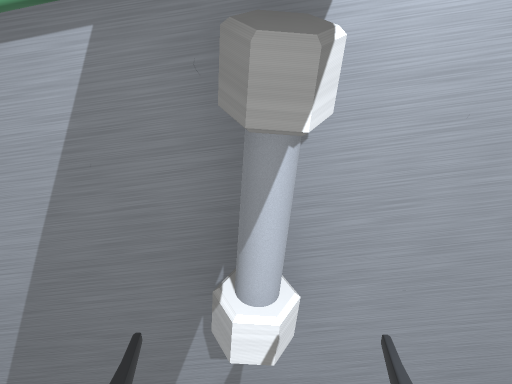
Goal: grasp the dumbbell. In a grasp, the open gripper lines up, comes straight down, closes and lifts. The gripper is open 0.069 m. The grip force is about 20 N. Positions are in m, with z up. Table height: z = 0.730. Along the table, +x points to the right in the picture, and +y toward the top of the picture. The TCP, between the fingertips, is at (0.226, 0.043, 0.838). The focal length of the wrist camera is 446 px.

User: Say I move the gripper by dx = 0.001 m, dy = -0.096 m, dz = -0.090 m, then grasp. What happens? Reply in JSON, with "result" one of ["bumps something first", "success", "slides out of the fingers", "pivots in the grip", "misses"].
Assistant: {"result": "pivots in the grip"}

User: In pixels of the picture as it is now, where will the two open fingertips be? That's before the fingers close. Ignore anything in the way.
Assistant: (202, 321) and (323, 322)

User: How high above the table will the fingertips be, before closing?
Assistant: 0.018 m

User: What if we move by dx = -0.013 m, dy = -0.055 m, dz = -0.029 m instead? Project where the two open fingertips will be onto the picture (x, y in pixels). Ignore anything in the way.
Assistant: (144, 368) and (313, 370)
